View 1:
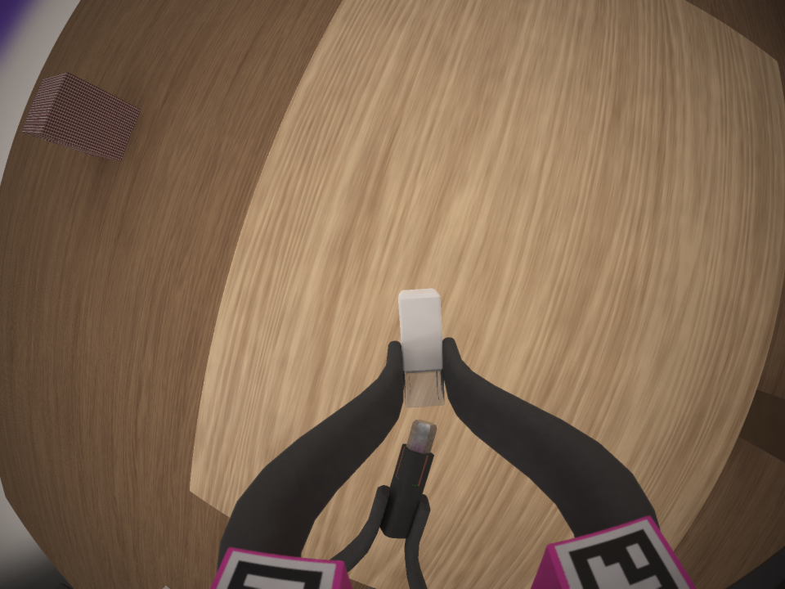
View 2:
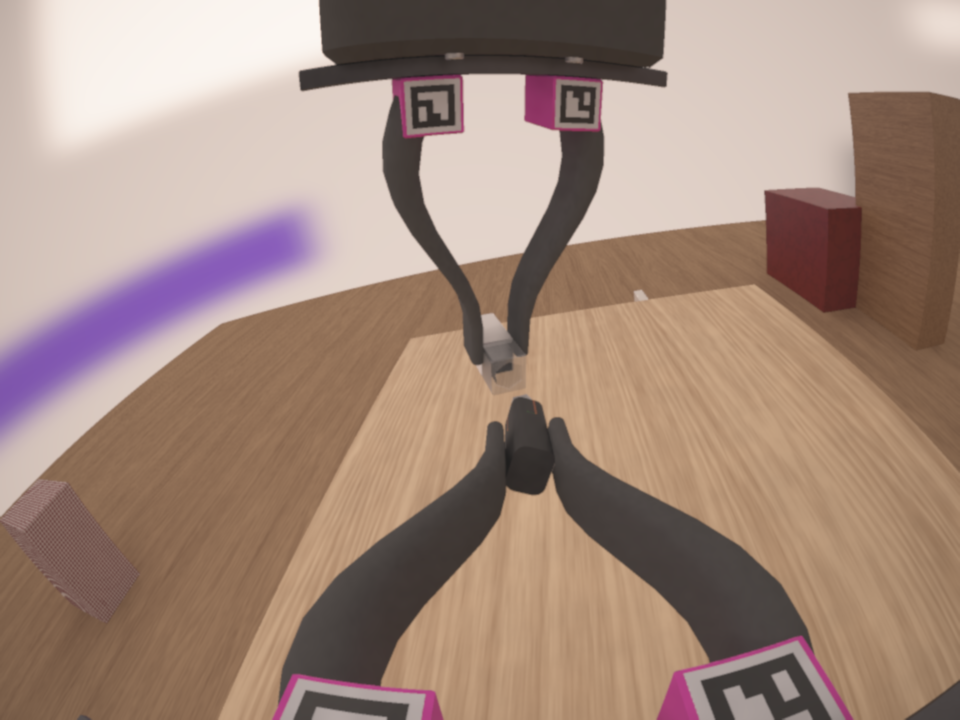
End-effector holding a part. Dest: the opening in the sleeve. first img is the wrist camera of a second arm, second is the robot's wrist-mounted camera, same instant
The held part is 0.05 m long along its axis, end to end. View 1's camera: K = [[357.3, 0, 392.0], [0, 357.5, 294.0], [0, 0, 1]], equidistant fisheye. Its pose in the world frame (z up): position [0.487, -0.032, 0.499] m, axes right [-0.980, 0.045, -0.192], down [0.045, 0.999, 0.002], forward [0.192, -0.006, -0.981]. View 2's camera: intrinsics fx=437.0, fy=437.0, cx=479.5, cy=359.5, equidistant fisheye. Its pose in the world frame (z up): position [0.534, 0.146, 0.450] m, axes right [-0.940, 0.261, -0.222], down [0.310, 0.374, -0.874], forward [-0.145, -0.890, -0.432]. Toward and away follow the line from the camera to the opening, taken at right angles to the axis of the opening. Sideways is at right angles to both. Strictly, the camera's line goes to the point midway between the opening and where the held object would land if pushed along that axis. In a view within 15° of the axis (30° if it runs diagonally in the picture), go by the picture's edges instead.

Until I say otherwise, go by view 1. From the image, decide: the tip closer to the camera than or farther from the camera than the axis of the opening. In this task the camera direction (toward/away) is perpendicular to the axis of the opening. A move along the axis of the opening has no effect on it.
Farther
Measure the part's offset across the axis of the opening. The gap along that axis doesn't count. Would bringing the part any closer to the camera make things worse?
No
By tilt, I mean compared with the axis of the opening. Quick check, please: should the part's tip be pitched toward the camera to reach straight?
Yes
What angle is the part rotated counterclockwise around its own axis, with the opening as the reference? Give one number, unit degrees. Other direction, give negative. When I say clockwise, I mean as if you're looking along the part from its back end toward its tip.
-19
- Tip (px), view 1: (425, 422)
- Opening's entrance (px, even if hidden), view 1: (424, 398)
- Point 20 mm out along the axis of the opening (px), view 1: (426, 444)
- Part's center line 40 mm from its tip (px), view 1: (399, 511)
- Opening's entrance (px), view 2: (509, 375)
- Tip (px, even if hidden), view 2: (522, 405)
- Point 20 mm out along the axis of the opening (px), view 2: (529, 406)
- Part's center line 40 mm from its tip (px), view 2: (528, 454)
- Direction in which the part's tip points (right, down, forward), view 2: [0.05, -0.24, 0.97]
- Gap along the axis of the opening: 12.7 mm
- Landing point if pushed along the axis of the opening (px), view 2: (510, 386)
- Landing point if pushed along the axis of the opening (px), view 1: (424, 393)
